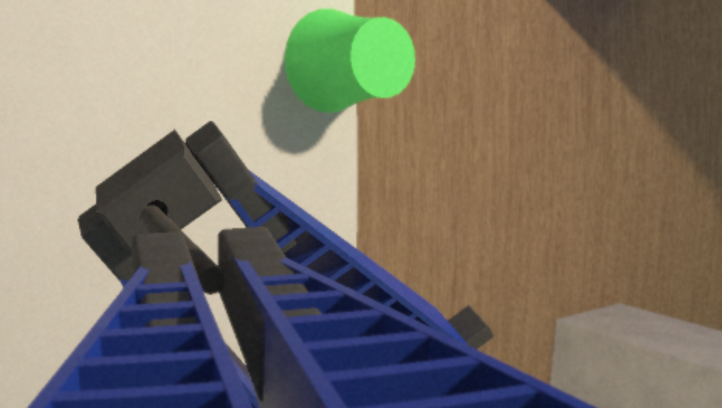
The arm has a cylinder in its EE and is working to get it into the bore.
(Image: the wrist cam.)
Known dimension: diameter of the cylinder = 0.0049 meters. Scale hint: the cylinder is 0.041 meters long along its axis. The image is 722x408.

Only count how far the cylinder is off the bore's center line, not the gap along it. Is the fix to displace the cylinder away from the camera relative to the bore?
Yes
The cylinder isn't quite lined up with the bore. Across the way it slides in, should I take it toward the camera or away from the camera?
away
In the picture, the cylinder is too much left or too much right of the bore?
Too much left
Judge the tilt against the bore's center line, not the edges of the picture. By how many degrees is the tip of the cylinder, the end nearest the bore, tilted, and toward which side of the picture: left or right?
11° to the left
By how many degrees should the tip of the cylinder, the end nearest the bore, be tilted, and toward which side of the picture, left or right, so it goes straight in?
11° to the right
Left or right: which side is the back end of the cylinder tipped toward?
Right
